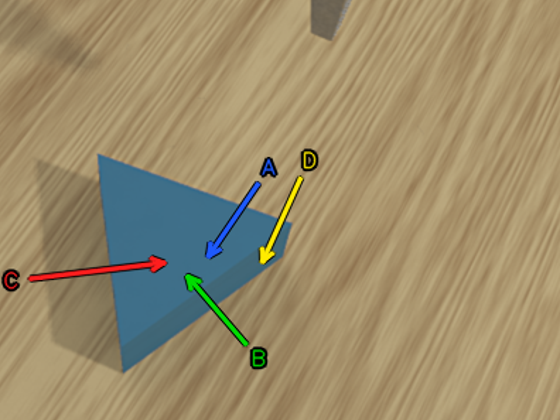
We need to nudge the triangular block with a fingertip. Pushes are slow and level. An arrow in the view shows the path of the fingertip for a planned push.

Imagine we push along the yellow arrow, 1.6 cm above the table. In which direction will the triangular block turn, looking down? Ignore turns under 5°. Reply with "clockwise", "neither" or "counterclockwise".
clockwise
